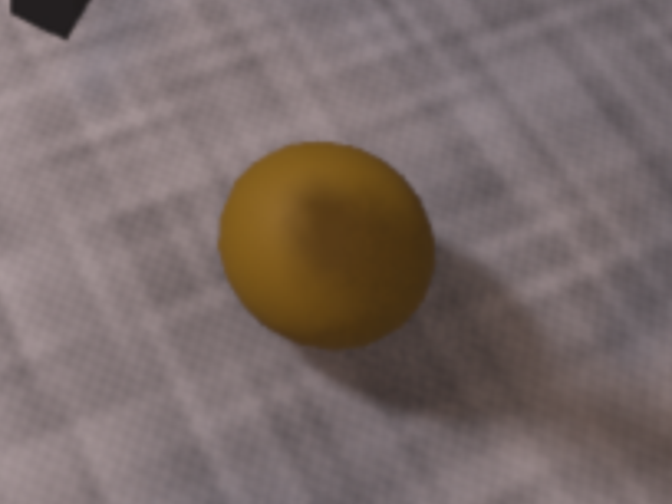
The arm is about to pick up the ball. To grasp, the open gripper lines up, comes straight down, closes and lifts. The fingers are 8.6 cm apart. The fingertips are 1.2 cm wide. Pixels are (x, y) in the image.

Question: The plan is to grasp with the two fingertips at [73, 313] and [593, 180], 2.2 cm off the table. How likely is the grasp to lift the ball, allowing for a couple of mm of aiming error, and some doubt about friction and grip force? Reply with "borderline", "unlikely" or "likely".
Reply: borderline
